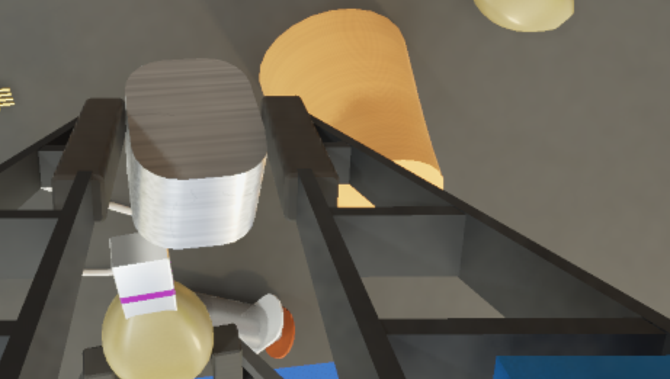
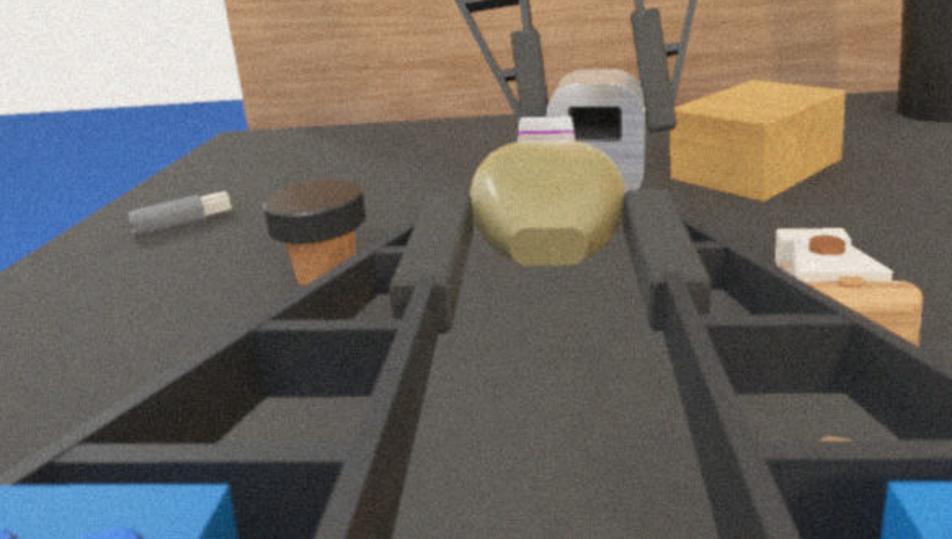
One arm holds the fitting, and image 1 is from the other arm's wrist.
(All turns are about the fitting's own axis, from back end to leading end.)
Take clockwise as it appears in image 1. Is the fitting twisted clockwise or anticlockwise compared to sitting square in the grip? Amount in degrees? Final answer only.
0°
